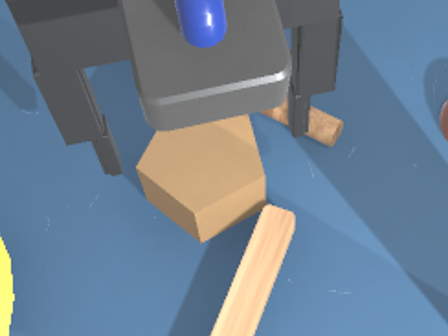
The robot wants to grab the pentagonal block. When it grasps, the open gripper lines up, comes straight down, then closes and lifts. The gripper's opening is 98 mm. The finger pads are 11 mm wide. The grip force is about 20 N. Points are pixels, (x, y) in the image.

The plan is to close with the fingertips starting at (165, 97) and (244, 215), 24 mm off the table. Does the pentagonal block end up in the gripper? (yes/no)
yes
